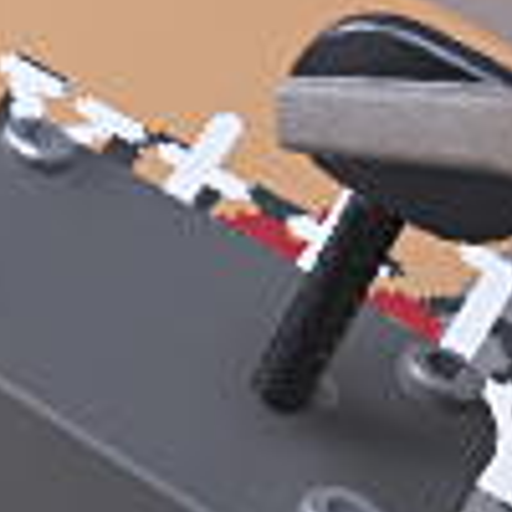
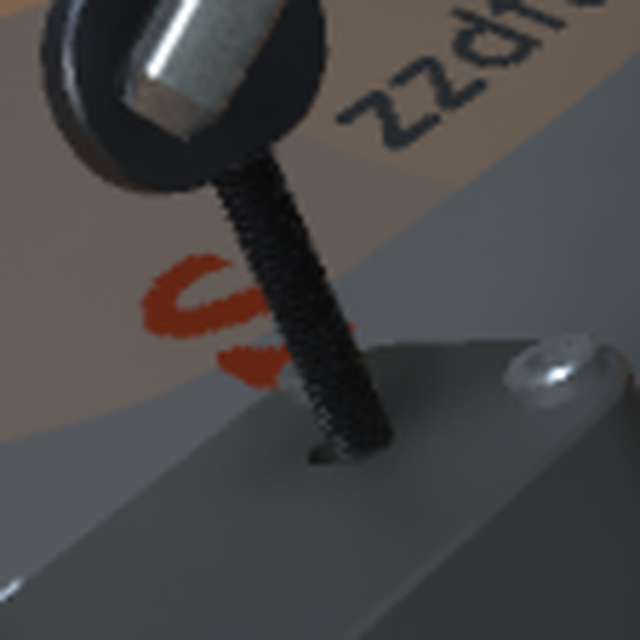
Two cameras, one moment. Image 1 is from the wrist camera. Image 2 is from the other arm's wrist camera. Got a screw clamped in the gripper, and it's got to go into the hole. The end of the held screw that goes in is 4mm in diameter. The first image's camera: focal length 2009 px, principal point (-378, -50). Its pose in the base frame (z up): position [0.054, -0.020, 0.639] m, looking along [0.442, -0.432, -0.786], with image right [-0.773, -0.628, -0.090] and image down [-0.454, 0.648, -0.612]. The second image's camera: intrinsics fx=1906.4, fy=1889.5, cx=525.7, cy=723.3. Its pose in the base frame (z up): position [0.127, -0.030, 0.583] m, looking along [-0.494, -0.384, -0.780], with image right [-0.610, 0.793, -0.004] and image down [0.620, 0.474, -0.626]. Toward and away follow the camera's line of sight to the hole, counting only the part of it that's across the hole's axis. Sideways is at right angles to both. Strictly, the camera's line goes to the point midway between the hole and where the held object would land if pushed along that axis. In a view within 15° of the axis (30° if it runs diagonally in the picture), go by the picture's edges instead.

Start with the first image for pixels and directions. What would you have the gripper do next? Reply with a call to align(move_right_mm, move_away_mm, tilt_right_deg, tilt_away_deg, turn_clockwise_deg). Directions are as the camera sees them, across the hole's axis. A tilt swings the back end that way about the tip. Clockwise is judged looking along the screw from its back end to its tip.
align(1.5, 3.6, -1, 2, 0)
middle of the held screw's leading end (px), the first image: (276, 396)
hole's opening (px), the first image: (305, 387)
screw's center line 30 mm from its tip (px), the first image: (460, 57)
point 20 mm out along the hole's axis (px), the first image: (420, 165)
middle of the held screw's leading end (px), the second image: (365, 446)
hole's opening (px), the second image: (341, 443)
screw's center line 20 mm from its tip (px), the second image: (226, 129)
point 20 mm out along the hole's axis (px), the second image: (190, 141)
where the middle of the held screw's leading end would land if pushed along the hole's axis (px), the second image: (369, 454)
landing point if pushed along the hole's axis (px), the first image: (272, 402)
